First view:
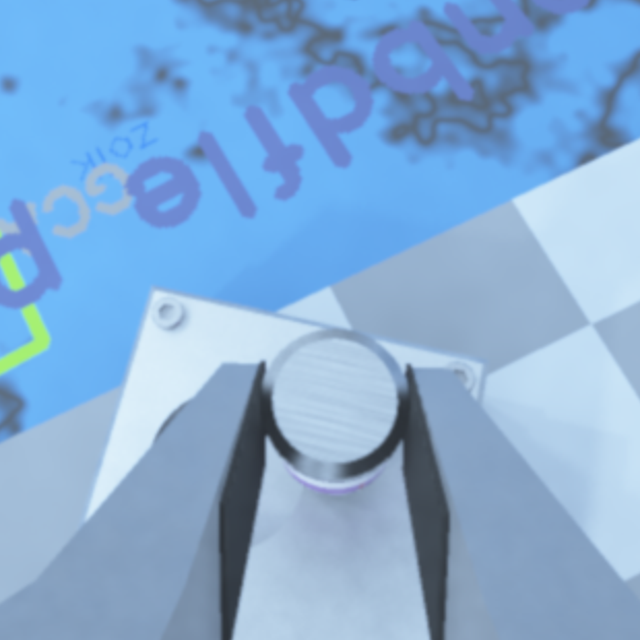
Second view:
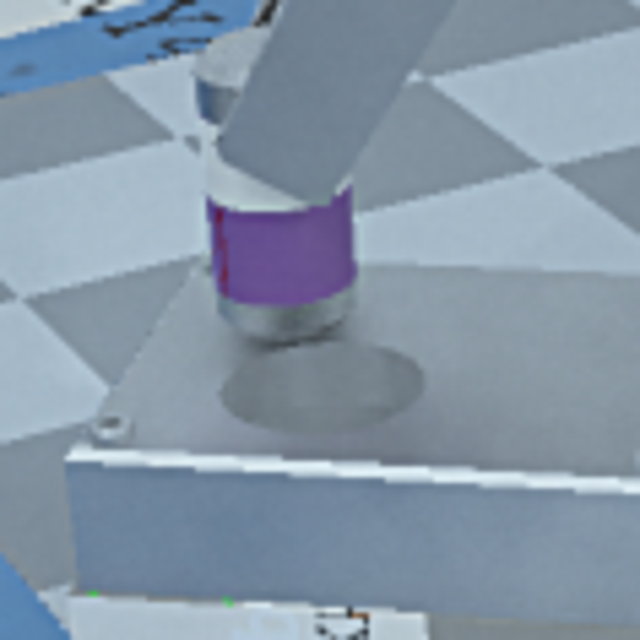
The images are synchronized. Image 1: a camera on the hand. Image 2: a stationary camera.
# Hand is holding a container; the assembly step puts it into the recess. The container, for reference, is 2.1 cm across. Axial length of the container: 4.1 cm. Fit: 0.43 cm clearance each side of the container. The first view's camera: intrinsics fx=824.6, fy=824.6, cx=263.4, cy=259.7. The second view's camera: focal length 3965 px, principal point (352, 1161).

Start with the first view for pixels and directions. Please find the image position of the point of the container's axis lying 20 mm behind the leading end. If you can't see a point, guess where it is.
(334, 420)

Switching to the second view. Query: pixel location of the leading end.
(288, 315)

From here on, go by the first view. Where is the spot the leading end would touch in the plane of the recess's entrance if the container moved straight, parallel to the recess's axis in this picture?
(334, 438)

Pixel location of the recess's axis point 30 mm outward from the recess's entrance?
(201, 450)

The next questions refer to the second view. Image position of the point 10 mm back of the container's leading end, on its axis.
(283, 251)

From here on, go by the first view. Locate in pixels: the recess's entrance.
(225, 467)

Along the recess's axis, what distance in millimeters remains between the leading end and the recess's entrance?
2 mm

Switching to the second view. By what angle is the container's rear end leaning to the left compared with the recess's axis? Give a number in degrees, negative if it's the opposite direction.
0.0

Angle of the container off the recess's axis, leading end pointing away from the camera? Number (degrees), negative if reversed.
0.0

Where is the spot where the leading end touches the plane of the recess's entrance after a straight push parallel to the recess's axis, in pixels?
(289, 328)

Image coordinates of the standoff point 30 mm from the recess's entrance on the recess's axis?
(307, 188)

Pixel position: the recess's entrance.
(323, 387)

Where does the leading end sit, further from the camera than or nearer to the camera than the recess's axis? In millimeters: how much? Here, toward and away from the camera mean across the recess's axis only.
21 mm further

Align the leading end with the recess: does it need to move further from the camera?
No

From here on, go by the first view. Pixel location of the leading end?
(334, 436)
